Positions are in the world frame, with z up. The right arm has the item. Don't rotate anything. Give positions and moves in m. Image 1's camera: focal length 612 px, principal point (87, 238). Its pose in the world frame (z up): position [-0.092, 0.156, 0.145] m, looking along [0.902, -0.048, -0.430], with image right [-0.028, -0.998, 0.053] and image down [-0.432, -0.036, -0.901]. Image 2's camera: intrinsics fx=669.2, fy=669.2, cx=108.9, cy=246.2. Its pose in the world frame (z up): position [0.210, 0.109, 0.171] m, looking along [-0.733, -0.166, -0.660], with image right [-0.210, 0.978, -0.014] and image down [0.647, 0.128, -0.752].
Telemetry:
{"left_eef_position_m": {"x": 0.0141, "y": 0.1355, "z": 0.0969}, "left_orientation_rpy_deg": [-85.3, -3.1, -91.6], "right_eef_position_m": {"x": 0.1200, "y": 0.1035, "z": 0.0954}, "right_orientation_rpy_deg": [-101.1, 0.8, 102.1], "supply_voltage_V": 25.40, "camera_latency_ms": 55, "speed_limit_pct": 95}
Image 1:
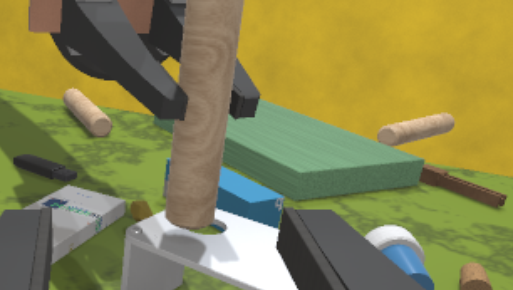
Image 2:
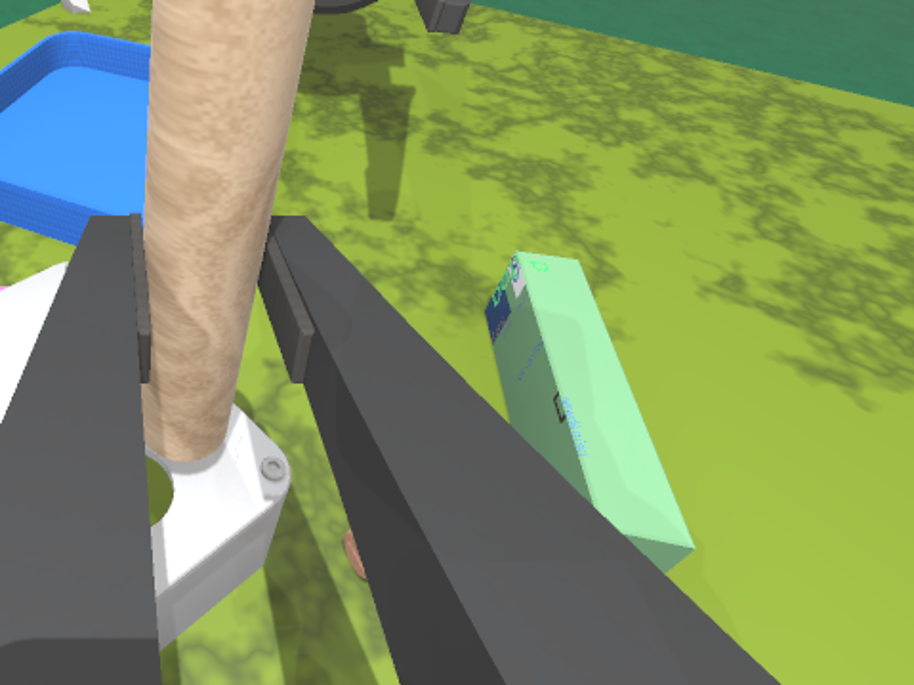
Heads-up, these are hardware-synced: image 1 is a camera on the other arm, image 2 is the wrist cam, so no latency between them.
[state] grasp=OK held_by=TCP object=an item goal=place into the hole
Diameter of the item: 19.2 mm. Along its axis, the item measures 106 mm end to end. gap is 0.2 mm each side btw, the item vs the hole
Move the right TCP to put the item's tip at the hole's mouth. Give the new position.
{"x": 0.1324, "y": 0.0942, "z": 0.0889}
